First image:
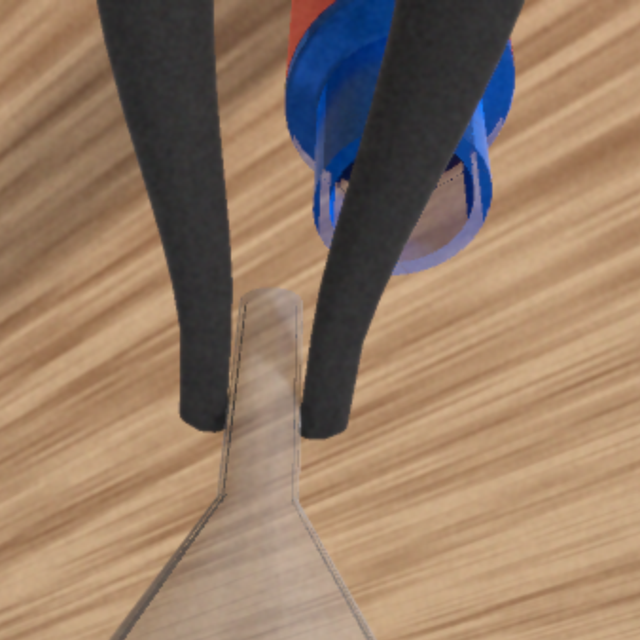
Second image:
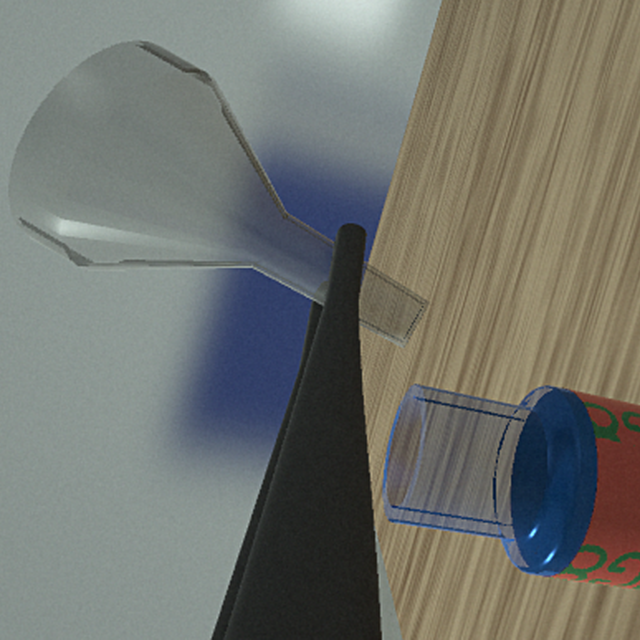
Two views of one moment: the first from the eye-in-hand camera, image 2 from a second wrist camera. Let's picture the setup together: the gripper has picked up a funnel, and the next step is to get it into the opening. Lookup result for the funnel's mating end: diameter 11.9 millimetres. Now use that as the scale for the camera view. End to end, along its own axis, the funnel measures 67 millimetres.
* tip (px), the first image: (271, 303)
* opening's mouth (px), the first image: (400, 204)
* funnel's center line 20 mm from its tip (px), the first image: (262, 427)
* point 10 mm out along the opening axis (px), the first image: (402, 248)
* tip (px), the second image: (417, 325)
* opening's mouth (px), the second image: (403, 450)
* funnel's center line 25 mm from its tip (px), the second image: (298, 256)
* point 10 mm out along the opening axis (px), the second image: (349, 440)
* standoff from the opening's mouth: 4 mm
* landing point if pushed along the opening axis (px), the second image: (435, 329)
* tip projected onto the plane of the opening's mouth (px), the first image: (272, 287)
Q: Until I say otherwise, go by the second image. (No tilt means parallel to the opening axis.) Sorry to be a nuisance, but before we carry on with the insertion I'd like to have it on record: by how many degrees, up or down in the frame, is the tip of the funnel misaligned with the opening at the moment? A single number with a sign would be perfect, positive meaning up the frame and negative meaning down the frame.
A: -18°
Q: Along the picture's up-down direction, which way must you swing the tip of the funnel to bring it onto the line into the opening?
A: Upward
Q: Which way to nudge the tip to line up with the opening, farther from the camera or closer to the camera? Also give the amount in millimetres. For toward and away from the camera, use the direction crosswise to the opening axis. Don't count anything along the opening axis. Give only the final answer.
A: 5 mm farther
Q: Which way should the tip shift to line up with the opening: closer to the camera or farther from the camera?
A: farther
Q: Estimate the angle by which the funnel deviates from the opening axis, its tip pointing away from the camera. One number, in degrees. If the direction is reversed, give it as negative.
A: -14
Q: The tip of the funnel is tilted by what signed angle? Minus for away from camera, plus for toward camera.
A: +14°
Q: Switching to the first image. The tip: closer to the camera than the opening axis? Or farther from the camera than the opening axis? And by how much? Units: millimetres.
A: 14 mm farther
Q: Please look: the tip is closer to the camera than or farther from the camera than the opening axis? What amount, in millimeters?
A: 14 mm farther
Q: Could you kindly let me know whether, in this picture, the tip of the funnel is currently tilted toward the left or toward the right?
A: The tip is tilted toward the right.
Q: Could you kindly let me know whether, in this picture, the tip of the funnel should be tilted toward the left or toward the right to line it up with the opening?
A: The tip should be tilted toward the left.
